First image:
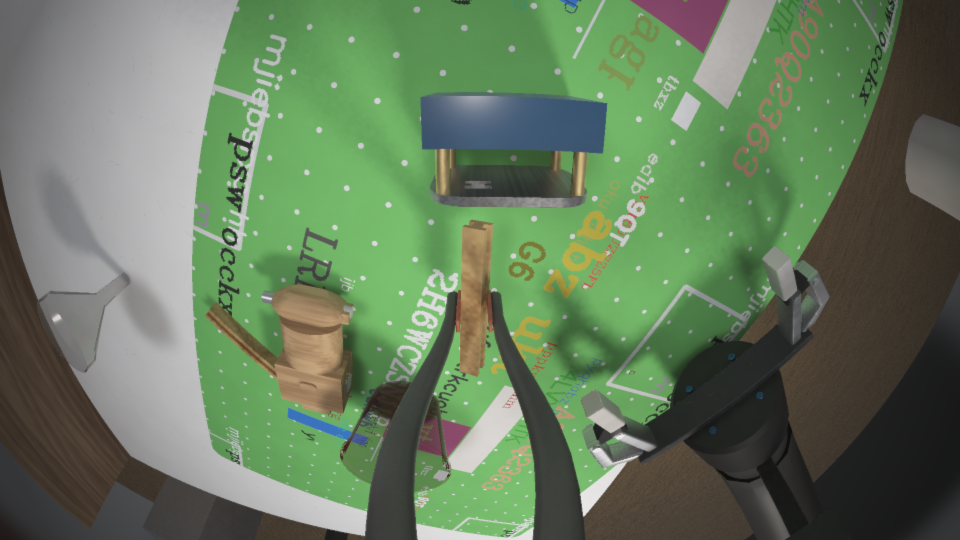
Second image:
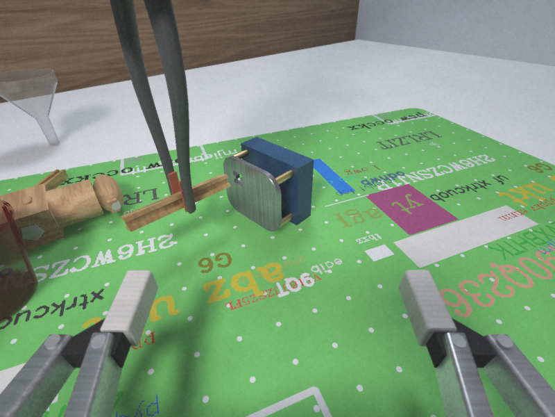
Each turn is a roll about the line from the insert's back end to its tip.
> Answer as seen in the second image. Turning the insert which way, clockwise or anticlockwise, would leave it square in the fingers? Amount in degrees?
Clockwise, 22°

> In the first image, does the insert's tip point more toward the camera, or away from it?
Toward

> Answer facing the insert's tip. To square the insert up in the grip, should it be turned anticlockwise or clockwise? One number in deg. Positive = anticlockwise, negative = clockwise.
22

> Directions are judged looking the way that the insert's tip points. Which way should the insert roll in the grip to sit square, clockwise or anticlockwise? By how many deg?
Clockwise, 22°
